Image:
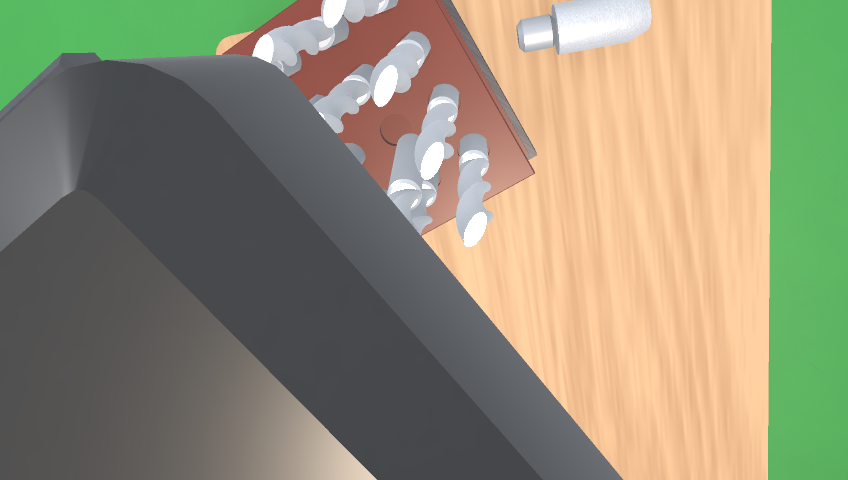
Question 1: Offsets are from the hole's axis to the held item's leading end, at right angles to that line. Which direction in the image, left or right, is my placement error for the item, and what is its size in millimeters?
Right, 6.0 mm
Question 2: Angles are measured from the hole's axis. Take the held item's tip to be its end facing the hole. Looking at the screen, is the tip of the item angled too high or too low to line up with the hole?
Too high
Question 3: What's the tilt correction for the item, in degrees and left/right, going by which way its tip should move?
3° right
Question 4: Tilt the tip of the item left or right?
Right
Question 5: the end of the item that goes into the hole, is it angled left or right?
left
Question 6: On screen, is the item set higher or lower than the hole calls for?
lower
